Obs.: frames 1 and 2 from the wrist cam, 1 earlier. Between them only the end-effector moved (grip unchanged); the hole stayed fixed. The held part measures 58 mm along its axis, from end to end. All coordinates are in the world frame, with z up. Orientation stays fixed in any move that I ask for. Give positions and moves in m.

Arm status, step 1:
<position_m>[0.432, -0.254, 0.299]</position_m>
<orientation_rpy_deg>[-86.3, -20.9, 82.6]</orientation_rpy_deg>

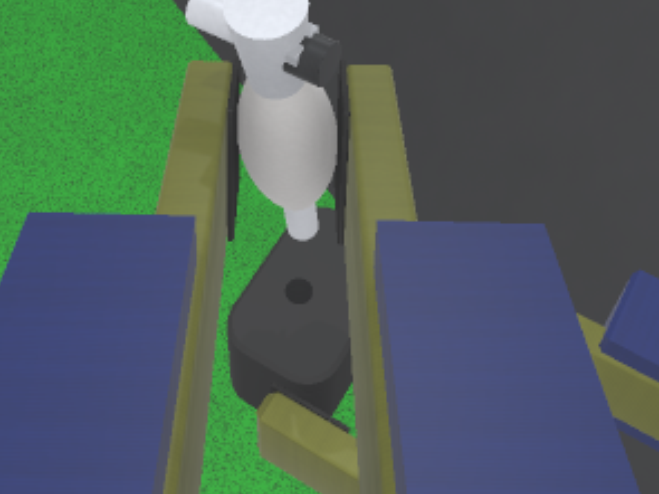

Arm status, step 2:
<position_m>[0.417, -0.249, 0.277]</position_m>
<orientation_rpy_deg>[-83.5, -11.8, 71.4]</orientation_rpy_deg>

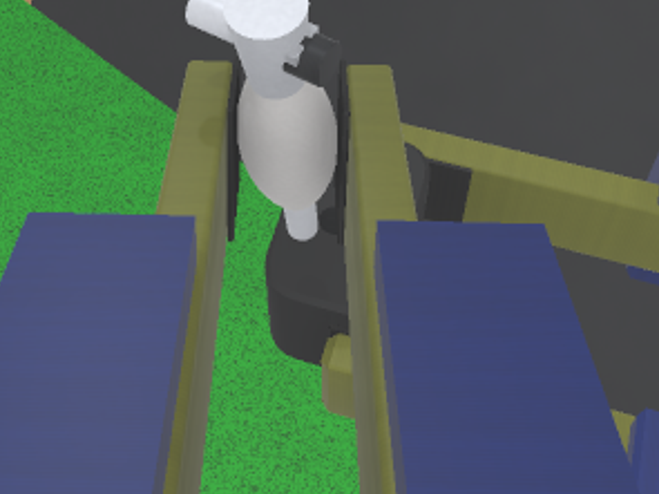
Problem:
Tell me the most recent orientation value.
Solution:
[-83.5, -11.8, 71.4]
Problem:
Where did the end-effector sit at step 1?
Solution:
[0.432, -0.254, 0.299]
